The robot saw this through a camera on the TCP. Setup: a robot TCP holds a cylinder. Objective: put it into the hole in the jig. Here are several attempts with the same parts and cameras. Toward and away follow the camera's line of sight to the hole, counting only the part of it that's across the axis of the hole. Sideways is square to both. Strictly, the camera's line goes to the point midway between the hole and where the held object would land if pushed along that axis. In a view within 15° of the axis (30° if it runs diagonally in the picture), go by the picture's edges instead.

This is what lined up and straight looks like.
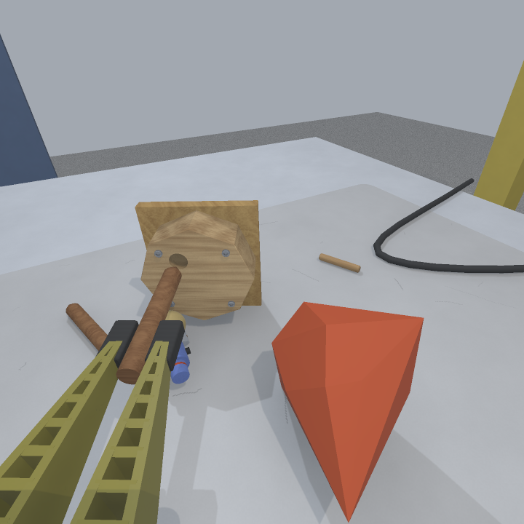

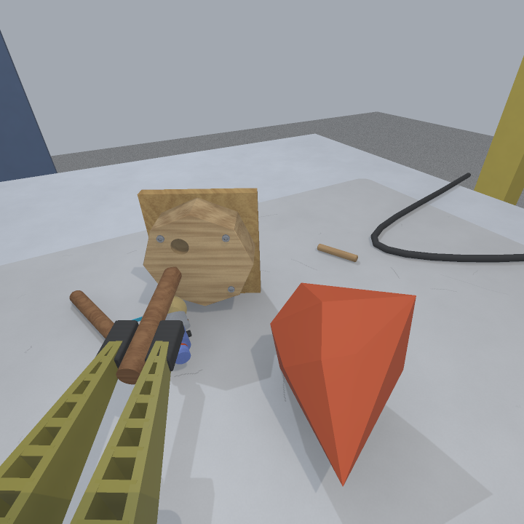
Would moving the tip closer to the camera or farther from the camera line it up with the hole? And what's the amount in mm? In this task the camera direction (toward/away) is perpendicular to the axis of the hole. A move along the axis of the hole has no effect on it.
closer, 4 mm

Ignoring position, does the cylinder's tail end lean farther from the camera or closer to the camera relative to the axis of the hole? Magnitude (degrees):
0°

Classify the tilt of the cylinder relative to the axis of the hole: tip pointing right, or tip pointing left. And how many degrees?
0°
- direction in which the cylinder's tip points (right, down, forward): [0.03, -0.57, 0.82]

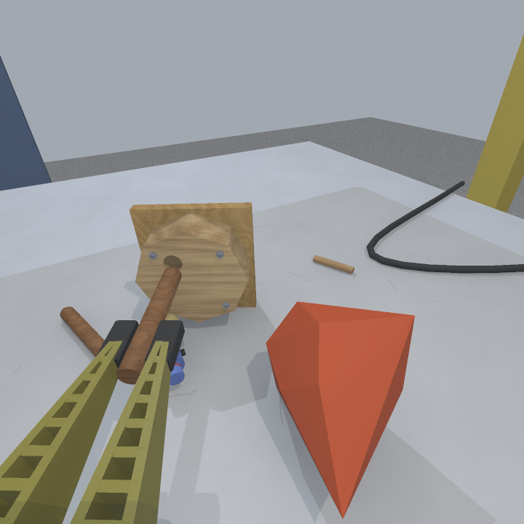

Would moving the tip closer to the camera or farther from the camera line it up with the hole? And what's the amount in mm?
farther, 3 mm

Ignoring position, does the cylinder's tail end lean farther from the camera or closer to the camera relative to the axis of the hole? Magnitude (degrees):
farther, 1°

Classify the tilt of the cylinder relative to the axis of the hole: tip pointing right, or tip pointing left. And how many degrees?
0°
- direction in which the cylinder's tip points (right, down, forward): [0.03, -0.57, 0.82]

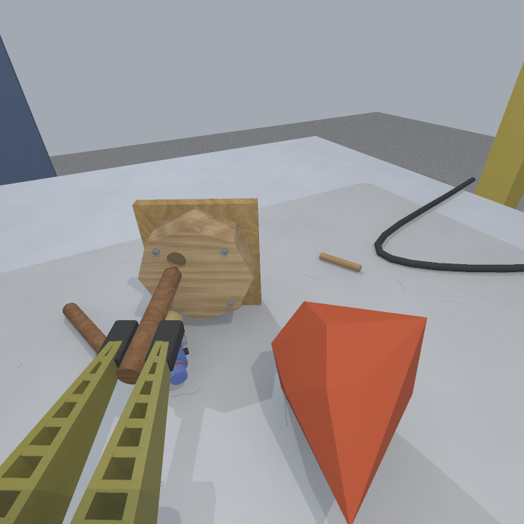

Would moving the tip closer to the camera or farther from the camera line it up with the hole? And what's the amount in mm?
closer, 2 mm

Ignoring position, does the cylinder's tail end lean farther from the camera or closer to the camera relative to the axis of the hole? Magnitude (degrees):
0°

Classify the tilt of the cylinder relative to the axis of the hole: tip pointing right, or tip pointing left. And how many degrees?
0°
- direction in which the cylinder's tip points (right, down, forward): [0.03, -0.57, 0.82]

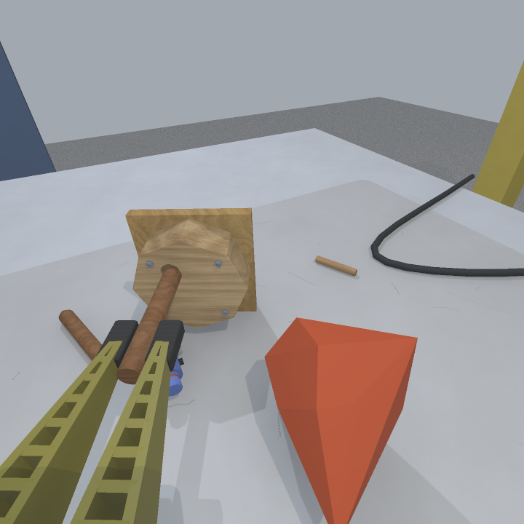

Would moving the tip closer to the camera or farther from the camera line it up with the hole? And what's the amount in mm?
farther, 5 mm

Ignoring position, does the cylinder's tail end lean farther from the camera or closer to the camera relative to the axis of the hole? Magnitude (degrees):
closer, 2°

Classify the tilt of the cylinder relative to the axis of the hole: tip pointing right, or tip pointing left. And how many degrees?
right, 1°
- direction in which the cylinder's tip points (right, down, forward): [0.03, -0.57, 0.82]

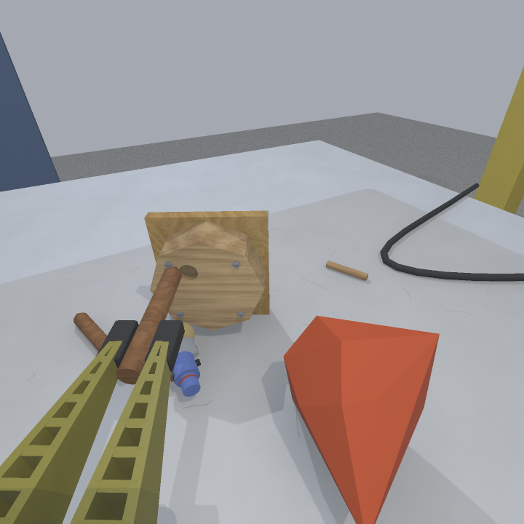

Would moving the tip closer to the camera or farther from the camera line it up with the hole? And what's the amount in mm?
farther, 2 mm

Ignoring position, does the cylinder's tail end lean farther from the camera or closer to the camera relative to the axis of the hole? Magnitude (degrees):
0°

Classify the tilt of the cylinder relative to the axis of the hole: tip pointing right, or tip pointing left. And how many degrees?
0°
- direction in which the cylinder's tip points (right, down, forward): [0.03, -0.57, 0.82]

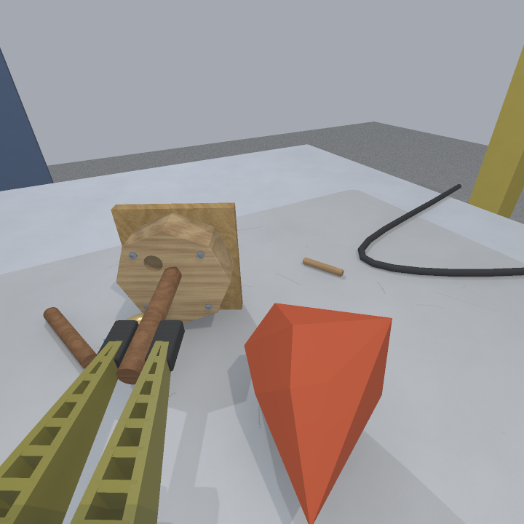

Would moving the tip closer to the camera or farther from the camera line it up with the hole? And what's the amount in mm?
farther, 8 mm

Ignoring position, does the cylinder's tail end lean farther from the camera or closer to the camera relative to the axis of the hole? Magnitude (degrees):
farther, 1°

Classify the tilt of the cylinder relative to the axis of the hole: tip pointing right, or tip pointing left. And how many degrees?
left, 1°
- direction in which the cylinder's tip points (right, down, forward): [0.03, -0.57, 0.82]

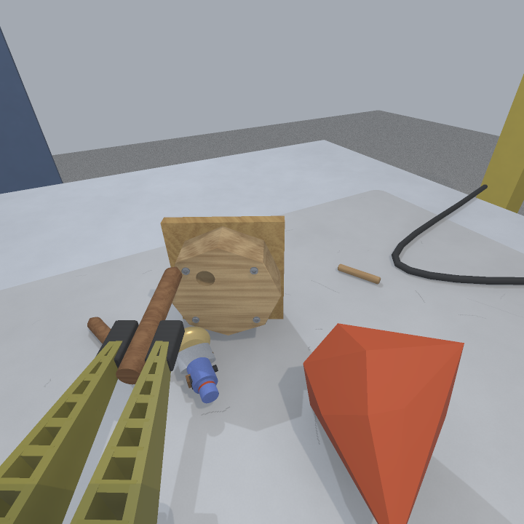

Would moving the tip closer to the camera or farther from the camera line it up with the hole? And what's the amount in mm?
farther, 1 mm

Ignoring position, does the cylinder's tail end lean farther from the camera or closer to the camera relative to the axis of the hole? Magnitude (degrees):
0°

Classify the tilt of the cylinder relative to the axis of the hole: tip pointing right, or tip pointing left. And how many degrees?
0°
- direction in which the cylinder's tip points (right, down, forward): [0.03, -0.57, 0.82]
